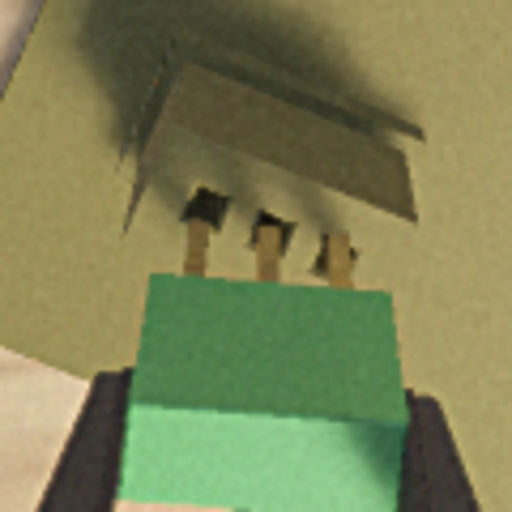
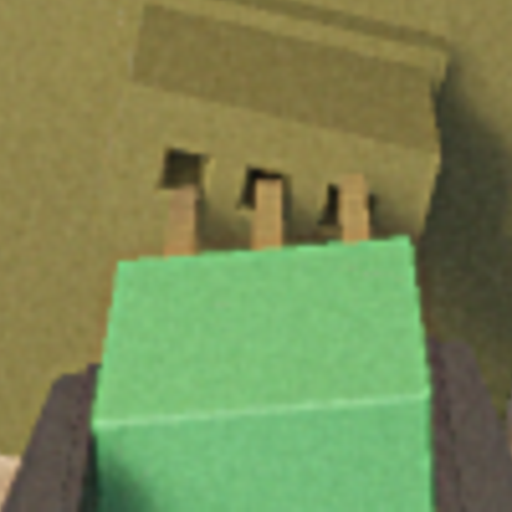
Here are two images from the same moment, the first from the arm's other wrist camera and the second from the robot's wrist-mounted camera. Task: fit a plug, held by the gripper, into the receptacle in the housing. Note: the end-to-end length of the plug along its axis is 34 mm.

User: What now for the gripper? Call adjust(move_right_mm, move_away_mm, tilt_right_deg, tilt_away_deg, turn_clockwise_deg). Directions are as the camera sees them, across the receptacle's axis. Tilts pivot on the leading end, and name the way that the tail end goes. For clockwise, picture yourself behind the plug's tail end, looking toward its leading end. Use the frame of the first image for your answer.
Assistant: adjust(0.3, -0.1, 0, 0, 17)
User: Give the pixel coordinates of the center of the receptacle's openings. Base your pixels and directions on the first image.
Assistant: [270, 234]
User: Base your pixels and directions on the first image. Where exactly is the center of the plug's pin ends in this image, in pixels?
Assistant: [268, 237]
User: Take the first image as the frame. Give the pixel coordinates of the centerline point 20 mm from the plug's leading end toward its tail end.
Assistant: [265, 356]
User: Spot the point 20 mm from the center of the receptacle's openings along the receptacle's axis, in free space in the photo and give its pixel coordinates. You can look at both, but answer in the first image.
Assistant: [269, 354]
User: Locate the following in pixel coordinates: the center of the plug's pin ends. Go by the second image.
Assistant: [268, 193]
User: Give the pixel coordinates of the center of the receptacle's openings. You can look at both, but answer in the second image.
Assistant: [266, 194]
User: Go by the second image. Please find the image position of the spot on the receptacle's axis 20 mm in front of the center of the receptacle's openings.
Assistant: [263, 340]
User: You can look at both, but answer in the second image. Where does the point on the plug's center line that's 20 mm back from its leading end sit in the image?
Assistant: [266, 339]
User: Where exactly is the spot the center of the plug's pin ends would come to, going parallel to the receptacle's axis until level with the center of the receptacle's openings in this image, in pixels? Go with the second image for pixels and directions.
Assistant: [268, 192]
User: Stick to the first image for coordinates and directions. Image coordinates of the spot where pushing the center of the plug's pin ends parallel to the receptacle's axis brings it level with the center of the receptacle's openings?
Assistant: [268, 236]
